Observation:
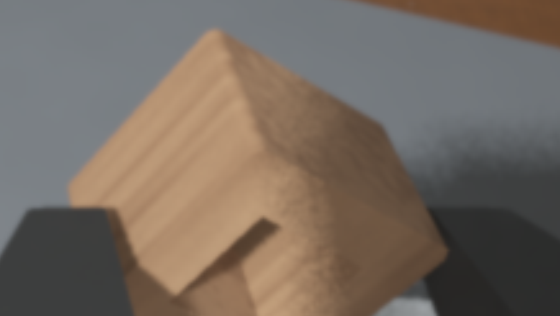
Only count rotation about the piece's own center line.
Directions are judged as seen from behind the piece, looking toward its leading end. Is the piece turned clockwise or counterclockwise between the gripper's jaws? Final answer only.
Clockwise

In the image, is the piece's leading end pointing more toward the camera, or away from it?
Away

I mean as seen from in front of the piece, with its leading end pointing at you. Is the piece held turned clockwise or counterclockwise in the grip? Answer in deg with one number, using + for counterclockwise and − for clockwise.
31.9

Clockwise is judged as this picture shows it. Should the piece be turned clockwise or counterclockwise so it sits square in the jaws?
Counterclockwise
